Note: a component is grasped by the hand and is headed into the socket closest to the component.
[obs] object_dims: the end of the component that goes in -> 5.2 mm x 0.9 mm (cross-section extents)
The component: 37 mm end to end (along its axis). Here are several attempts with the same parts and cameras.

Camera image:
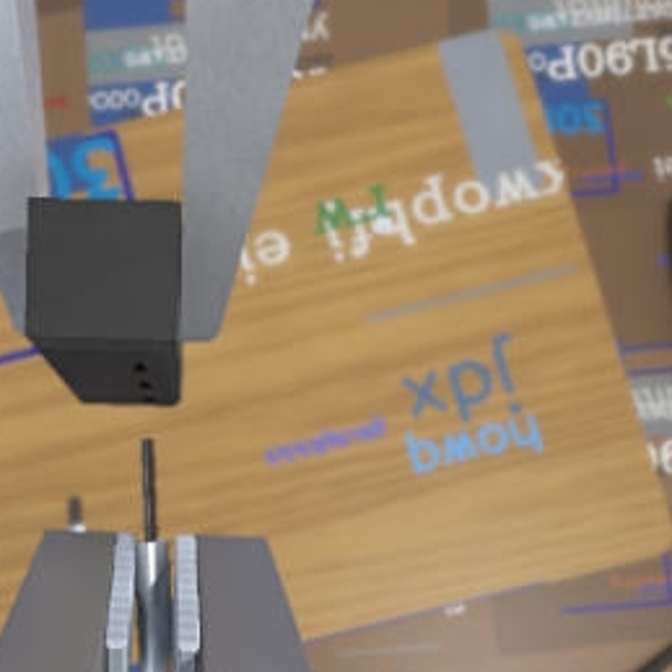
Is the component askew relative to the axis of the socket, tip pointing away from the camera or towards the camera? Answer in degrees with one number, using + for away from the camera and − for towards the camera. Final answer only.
-5

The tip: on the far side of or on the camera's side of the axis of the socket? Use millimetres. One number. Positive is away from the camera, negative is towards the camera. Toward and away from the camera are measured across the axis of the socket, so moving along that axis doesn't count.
-1.2

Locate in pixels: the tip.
(147, 438)

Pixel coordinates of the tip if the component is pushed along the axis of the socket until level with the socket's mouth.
(150, 366)

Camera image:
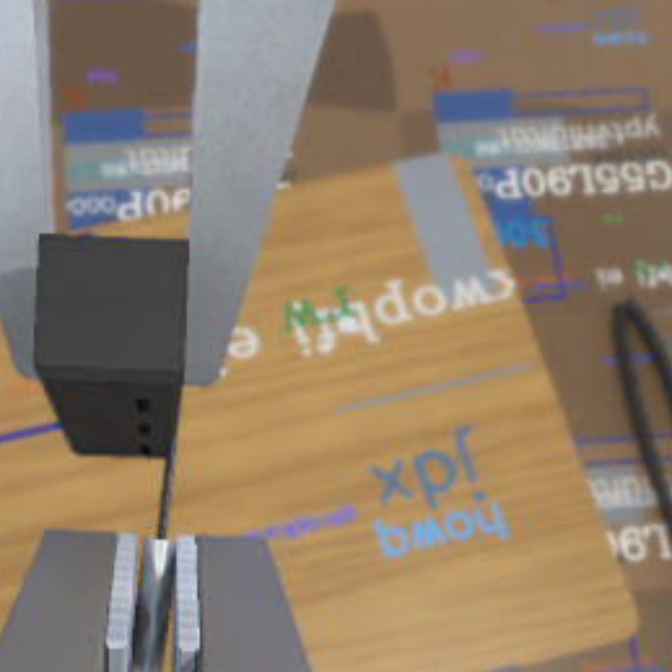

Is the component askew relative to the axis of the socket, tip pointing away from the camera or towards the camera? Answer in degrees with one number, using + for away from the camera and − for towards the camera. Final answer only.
-9

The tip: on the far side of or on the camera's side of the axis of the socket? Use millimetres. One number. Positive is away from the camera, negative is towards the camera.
+0.2

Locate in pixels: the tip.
(172, 438)

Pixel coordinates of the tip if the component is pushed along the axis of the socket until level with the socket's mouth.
(173, 407)

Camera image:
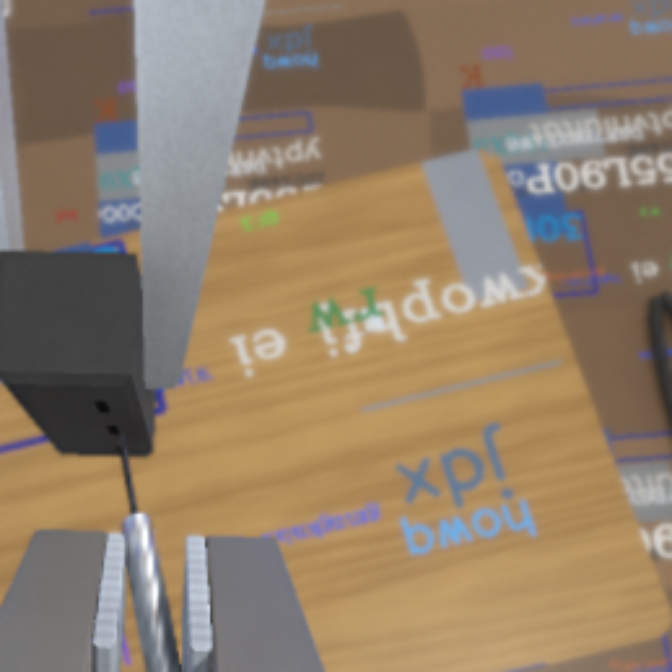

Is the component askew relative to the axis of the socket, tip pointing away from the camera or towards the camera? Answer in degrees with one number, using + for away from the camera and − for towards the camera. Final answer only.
+19

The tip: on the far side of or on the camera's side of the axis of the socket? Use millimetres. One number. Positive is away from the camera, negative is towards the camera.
+0.6

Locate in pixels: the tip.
(121, 444)

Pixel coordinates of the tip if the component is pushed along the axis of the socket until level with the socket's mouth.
(123, 409)
